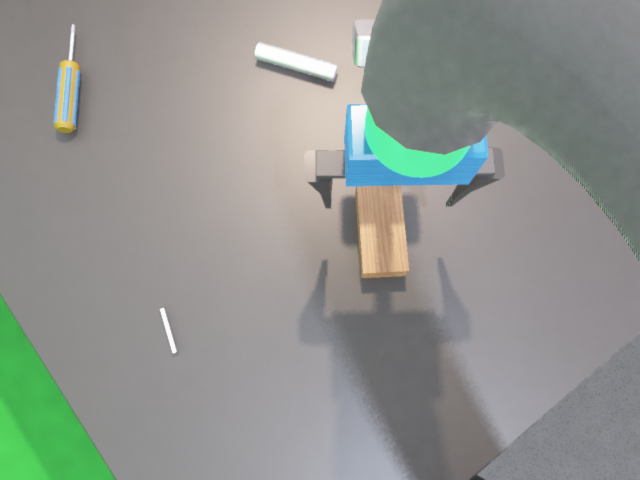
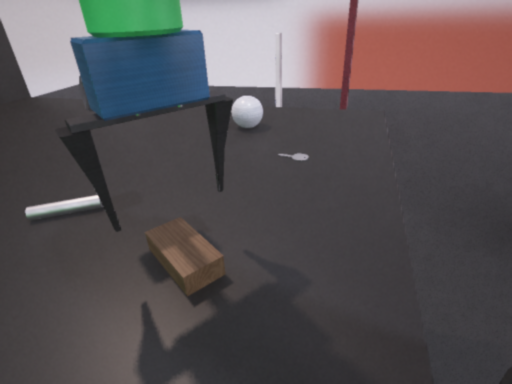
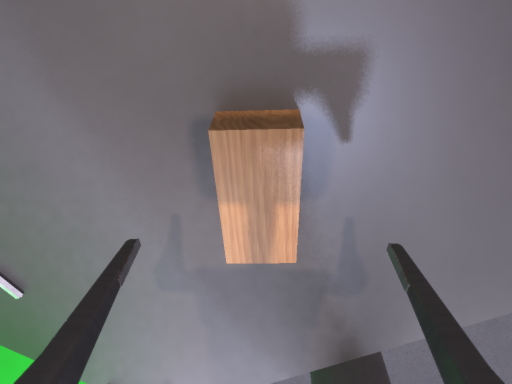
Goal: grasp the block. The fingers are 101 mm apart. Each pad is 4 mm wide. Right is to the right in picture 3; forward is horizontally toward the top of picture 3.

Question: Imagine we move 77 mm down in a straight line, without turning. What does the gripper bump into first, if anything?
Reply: The table
